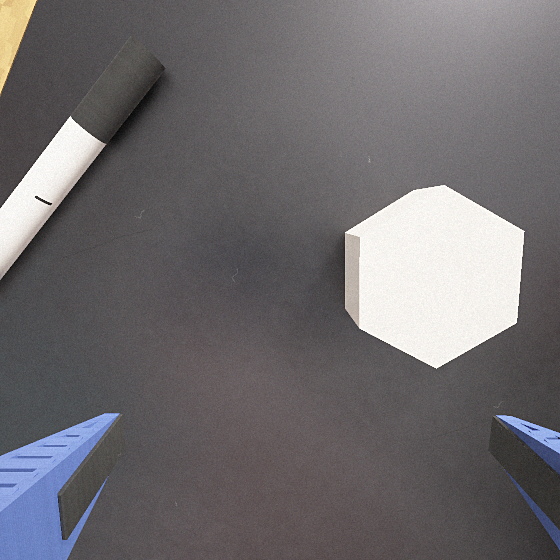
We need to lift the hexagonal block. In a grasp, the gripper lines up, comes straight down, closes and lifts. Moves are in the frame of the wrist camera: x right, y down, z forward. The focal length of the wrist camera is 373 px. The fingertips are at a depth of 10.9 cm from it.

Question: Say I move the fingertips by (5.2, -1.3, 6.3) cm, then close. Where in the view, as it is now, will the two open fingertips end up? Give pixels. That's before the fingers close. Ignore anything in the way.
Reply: (294, 348) and (525, 350)

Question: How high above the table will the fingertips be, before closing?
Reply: 1.1 cm

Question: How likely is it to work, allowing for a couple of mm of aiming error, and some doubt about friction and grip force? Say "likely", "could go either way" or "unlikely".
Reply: unlikely

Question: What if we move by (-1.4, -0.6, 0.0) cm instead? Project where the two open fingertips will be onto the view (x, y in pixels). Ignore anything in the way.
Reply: (77, 409) and (443, 411)

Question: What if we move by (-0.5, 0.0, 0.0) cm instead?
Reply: (107, 431) and (472, 433)
